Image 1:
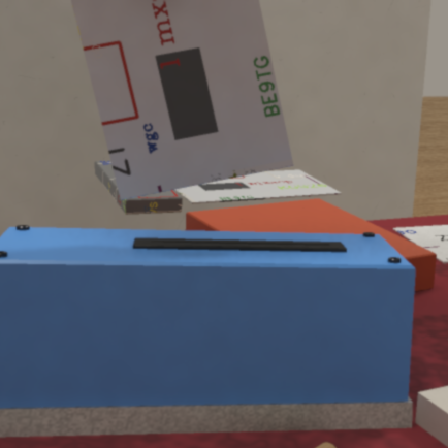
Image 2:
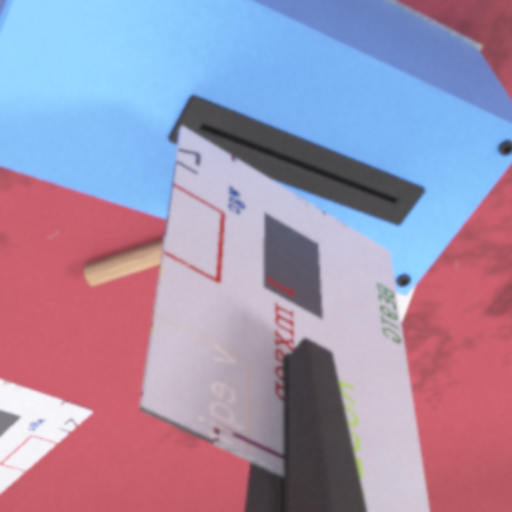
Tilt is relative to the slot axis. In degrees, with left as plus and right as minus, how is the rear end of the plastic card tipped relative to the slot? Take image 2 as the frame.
+9°
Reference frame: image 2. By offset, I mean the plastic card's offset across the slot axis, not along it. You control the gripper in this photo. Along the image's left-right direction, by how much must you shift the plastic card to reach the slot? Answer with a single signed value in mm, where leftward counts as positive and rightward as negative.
-5 mm
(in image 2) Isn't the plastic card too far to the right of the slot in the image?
No
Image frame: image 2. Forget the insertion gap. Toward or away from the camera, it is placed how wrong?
Too much toward the camera
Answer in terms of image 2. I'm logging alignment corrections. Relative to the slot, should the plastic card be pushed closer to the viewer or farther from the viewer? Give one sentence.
It should be pushed farther from the viewer.
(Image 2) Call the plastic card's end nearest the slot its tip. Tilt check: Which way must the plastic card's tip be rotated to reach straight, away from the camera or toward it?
The tip must be rotated 10° toward the camera.
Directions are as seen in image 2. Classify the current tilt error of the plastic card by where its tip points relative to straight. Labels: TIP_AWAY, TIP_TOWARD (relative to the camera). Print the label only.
TIP_AWAY
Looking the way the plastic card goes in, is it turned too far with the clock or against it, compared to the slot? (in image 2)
With it
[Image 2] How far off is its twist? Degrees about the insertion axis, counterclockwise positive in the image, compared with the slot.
-4
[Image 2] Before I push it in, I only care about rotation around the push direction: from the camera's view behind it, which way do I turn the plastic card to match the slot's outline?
Counterclockwise
